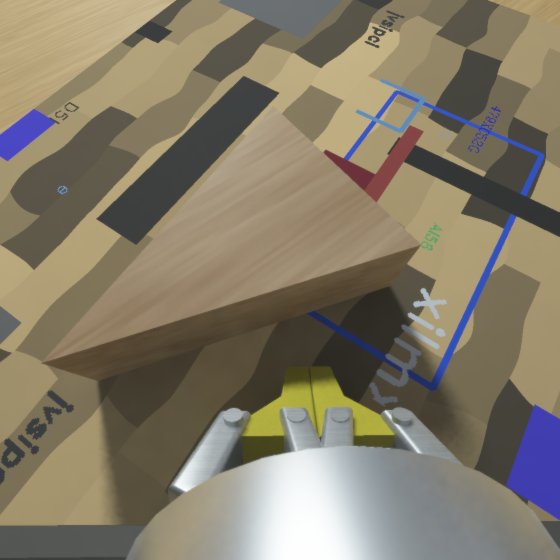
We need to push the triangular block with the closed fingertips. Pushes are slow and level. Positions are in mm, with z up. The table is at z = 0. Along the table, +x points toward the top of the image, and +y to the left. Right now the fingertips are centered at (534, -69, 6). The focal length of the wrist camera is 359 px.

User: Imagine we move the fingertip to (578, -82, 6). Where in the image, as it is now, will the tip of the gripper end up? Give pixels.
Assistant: (338, 260)

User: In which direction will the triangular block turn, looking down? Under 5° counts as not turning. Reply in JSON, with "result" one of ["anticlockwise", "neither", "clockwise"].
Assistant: {"result": "anticlockwise"}
